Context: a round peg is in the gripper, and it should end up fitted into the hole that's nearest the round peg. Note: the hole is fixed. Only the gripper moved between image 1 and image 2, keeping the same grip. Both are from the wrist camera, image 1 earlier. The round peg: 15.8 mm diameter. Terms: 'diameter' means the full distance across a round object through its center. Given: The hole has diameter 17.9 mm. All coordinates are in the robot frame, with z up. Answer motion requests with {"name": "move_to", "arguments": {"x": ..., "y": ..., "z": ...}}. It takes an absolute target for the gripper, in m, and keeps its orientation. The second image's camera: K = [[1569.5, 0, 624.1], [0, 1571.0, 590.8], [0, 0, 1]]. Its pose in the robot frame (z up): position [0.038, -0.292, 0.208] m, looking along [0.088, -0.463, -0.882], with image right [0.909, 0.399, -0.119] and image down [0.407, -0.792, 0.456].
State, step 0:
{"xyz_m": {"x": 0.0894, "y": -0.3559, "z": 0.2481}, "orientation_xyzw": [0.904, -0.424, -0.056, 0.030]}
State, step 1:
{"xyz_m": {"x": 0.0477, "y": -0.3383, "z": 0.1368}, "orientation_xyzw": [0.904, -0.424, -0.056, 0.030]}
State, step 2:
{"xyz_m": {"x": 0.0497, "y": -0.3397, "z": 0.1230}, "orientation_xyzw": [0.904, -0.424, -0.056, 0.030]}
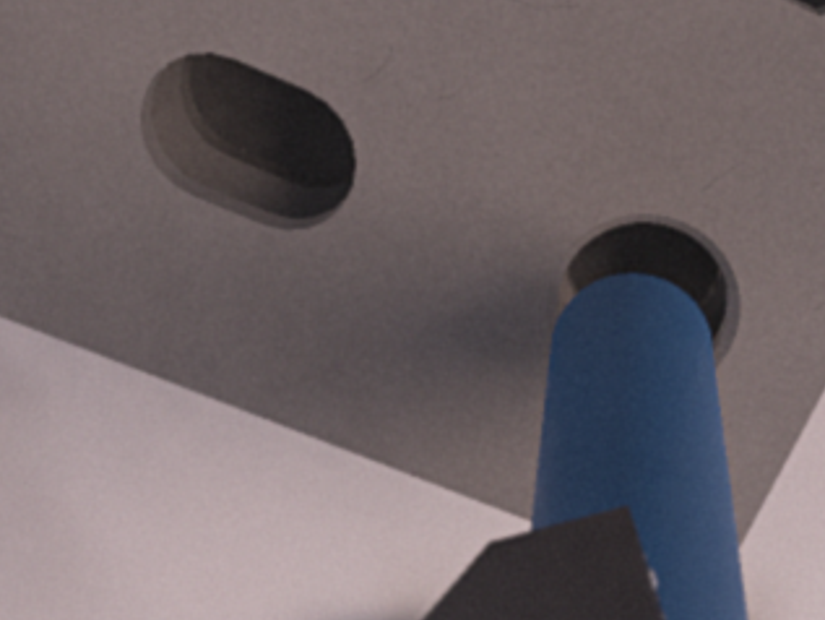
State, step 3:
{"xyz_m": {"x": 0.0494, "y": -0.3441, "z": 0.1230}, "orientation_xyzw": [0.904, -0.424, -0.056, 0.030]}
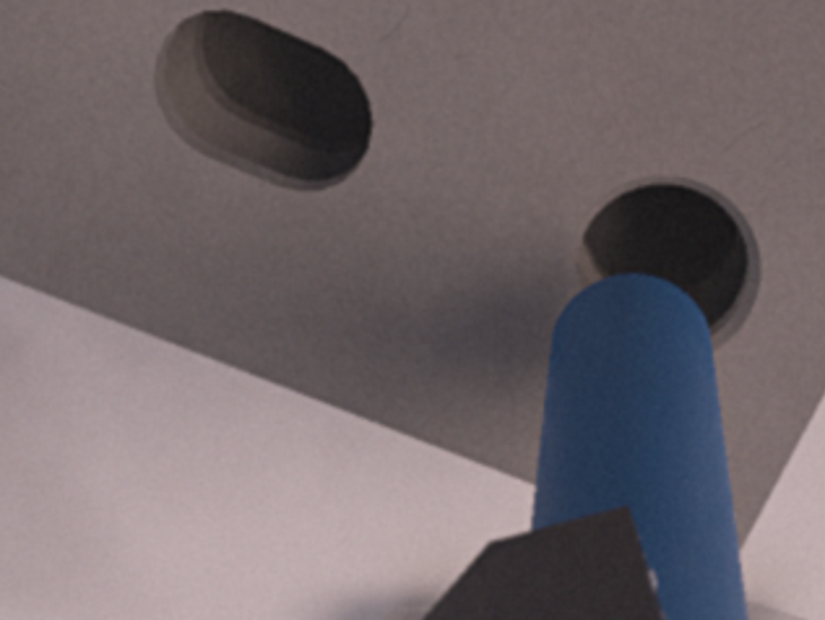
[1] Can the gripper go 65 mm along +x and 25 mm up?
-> {"name": "move_to", "arguments": {"x": 0.1144, "y": -0.3441, "z": 0.1480}}
